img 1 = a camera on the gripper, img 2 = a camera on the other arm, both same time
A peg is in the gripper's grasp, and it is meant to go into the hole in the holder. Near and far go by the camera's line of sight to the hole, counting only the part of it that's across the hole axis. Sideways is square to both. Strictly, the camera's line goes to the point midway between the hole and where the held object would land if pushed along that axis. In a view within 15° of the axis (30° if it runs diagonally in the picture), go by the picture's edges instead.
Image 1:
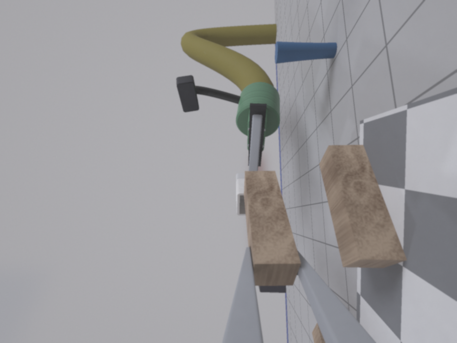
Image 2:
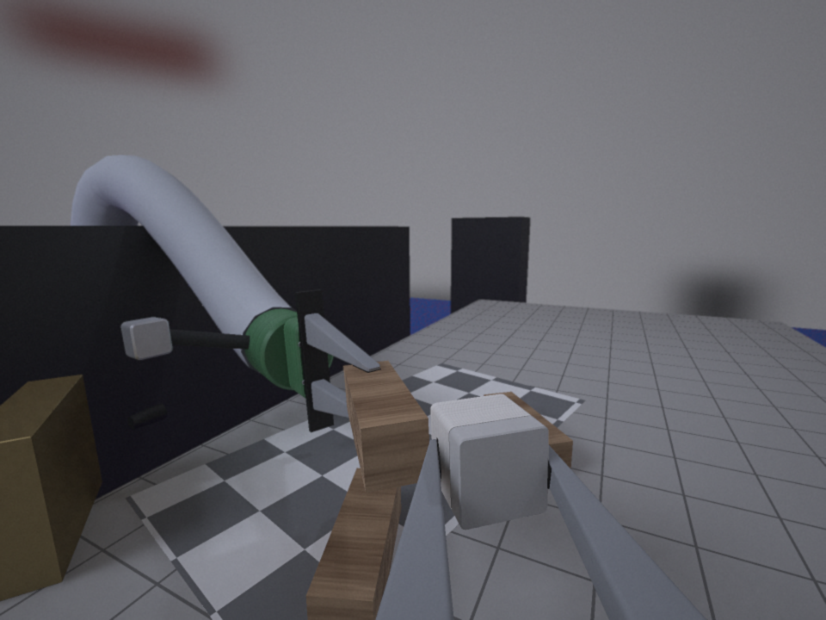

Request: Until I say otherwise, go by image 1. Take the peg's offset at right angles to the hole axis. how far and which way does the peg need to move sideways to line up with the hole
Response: 10 mm left
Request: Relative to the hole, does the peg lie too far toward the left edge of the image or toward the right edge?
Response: It lies too far toward the right edge.
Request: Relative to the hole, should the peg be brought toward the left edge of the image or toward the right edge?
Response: It should be brought toward the left edge.
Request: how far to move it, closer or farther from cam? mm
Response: farther, 35 mm
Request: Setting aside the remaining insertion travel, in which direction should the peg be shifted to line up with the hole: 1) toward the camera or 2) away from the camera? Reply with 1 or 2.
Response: 2
